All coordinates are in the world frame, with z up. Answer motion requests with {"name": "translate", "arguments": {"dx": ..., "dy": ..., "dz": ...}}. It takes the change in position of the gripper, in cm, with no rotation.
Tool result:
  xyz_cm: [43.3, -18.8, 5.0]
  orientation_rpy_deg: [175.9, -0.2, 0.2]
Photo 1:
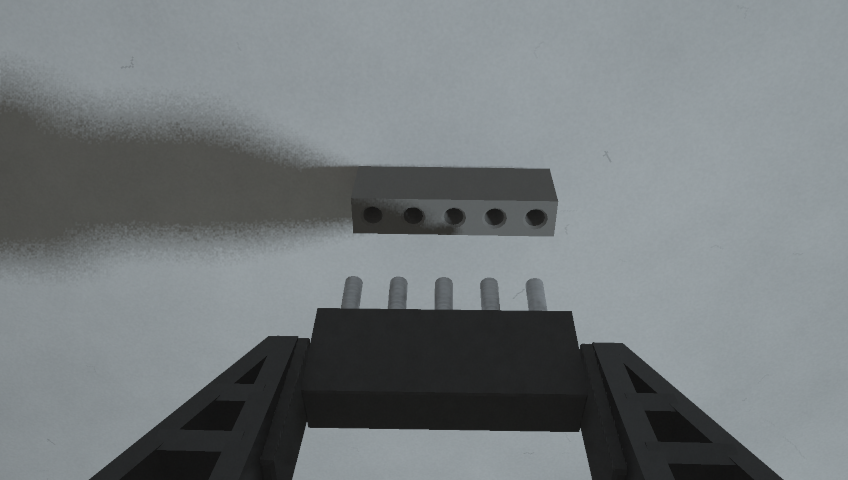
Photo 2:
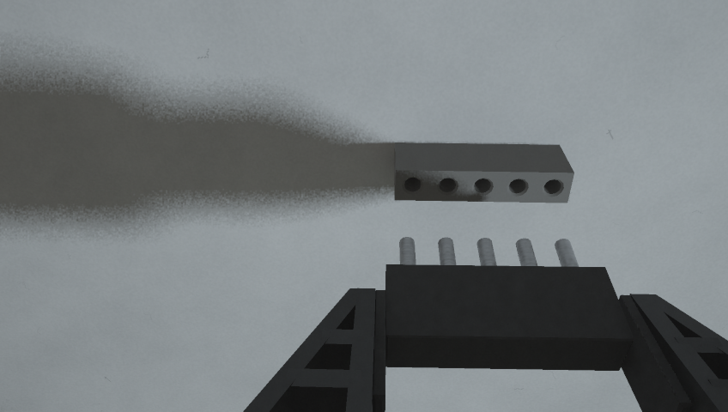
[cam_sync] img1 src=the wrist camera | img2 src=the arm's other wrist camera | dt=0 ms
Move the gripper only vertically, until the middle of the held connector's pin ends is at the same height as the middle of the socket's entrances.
{"name": "translate", "arguments": {"dx": 0.0, "dy": 0.0, "dz": -1.8}}
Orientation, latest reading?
[175.9, -0.2, 0.2]
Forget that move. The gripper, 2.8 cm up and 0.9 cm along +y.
{"name": "translate", "arguments": {"dx": 0.0, "dy": 0.9, "dz": 2.8}}
